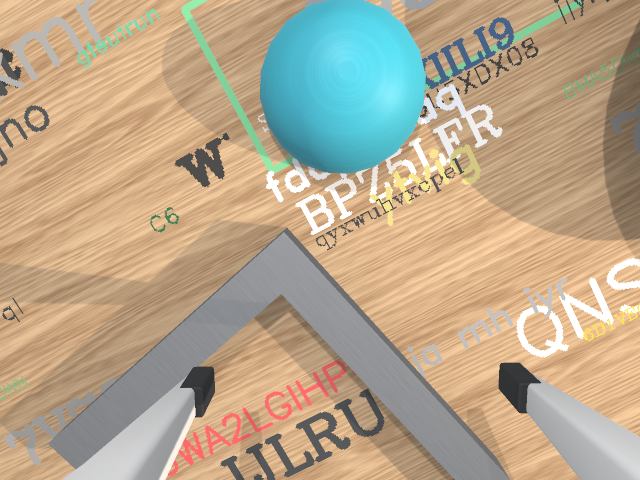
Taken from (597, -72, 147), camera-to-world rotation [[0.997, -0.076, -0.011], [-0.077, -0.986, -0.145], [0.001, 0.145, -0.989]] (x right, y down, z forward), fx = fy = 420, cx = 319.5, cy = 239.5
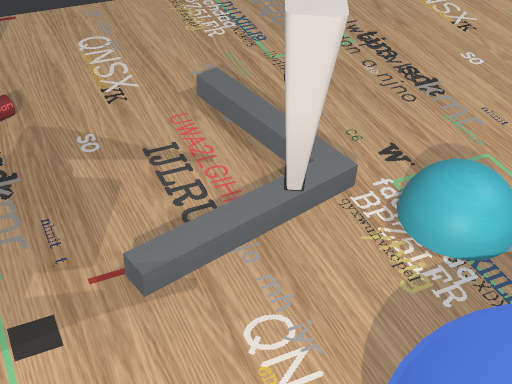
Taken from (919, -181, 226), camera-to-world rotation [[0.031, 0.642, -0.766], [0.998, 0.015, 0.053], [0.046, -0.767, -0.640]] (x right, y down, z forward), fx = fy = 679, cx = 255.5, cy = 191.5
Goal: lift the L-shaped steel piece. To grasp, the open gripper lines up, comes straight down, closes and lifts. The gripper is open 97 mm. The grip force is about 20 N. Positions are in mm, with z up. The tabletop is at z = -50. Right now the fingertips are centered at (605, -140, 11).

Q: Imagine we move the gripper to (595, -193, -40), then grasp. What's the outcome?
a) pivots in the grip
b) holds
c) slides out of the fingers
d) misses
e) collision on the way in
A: e
